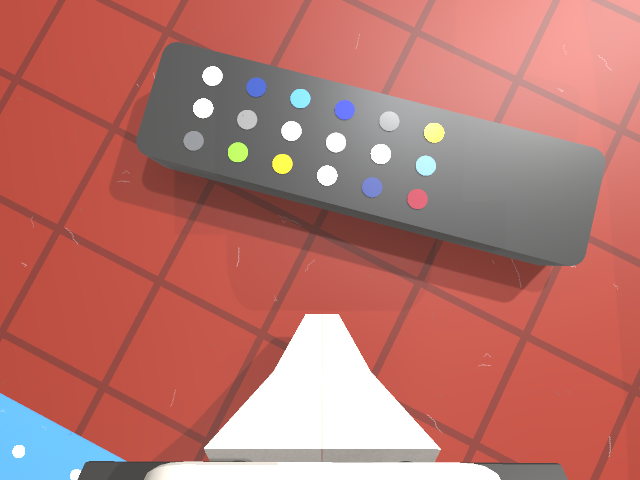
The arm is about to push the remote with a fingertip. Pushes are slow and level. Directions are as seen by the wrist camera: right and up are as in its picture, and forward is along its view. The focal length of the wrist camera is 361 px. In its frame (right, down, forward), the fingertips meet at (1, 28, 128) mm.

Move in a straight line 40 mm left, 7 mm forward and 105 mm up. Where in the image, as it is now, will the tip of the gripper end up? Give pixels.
(215, 33)

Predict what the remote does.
It slides, and turns clockwise by about 30° (seen from above).

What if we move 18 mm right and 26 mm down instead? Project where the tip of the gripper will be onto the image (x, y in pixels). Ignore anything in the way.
(372, 392)

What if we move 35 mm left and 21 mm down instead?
(224, 378)

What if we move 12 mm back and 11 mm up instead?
(322, 292)
